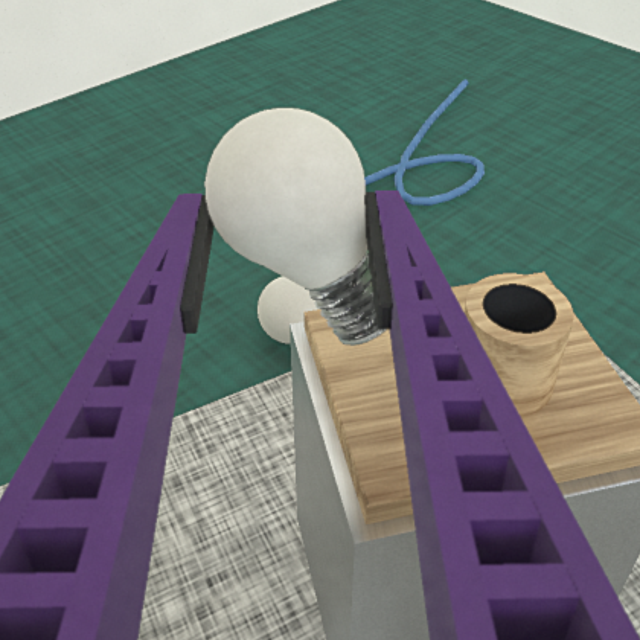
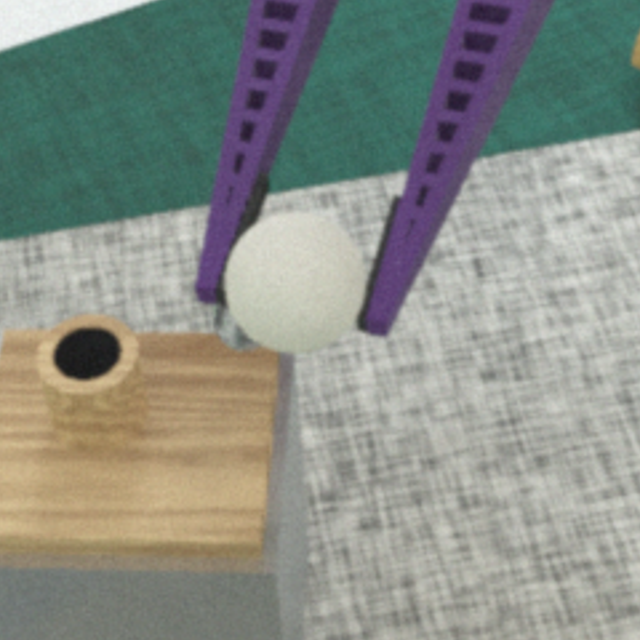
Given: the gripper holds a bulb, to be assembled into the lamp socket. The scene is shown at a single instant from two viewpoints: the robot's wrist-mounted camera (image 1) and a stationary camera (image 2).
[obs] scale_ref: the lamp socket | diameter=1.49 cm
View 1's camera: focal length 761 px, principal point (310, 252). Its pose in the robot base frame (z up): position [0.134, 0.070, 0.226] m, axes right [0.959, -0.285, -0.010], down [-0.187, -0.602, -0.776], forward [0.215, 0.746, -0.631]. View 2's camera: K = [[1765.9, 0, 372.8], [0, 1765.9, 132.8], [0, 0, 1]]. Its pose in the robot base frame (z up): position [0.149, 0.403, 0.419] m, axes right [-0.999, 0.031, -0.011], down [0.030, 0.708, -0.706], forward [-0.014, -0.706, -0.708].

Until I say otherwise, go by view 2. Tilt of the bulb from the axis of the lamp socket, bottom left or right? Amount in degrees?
left, 20 degrees
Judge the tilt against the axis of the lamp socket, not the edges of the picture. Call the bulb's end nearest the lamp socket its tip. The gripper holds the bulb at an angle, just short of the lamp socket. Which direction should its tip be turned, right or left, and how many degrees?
Right, 20 degrees
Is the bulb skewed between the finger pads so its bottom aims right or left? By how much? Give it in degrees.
left, 30 degrees
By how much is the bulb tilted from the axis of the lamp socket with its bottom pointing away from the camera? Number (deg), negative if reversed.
28
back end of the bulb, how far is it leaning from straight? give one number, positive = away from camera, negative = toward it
-28°
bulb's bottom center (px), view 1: (370, 322)
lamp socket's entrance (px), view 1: (519, 307)
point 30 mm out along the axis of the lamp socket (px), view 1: (546, 186)
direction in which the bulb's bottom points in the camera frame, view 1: [0.51, 0.79, 0.33]
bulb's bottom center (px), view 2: (241, 320)
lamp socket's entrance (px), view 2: (87, 353)
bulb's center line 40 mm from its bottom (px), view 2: (313, 270)
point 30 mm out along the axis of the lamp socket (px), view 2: (68, 261)
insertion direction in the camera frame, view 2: [0.01, 0.71, 0.71]
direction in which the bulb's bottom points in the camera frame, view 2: [-0.41, 0.33, 0.85]
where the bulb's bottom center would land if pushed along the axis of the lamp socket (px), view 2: (243, 341)
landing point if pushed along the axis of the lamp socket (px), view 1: (369, 349)
